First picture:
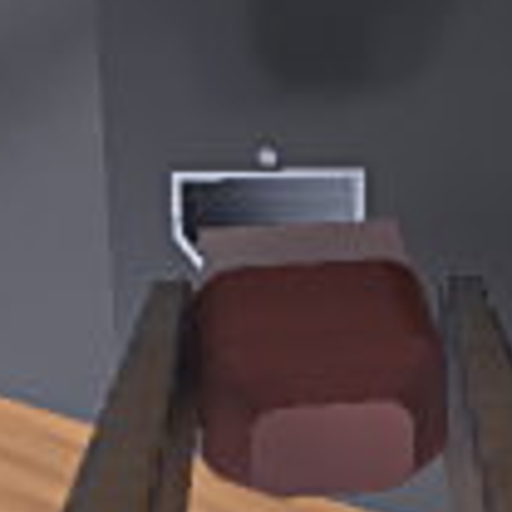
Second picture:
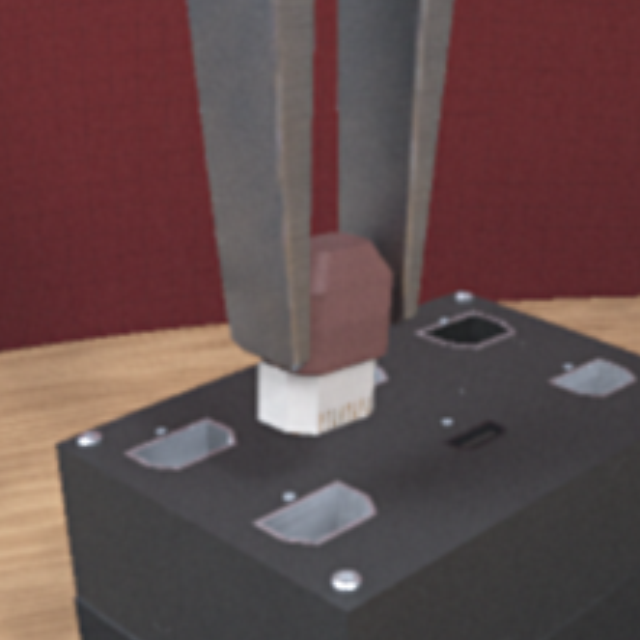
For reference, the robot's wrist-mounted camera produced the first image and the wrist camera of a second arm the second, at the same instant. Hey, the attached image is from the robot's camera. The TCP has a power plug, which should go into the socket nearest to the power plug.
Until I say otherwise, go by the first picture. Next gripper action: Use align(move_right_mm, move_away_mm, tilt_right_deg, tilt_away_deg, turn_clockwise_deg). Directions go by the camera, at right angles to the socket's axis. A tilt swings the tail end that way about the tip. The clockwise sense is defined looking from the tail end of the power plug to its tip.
align(-3.1, 3.3, -3, 1, 1)
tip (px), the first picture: (298, 272)
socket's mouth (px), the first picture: (268, 223)
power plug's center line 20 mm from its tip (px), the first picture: (317, 372)
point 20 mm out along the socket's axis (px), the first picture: (270, 308)
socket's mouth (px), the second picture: (321, 514)
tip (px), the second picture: (321, 415)
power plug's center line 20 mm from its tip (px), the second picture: (326, 310)
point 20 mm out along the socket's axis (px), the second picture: (323, 418)
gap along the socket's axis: 19 mm
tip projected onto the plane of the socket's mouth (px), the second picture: (320, 502)
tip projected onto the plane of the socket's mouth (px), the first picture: (293, 196)
